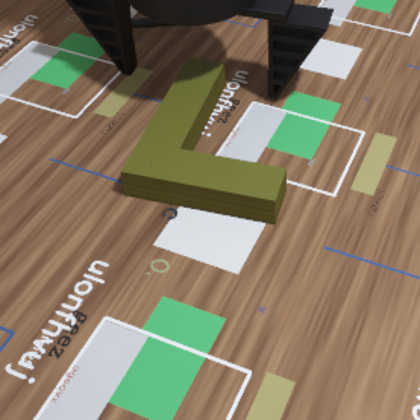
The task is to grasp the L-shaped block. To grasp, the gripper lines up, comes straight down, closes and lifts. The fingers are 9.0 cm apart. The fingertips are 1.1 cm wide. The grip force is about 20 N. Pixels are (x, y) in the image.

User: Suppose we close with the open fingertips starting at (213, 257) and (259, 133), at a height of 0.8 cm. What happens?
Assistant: It's held firmly, and lifts cleanly.
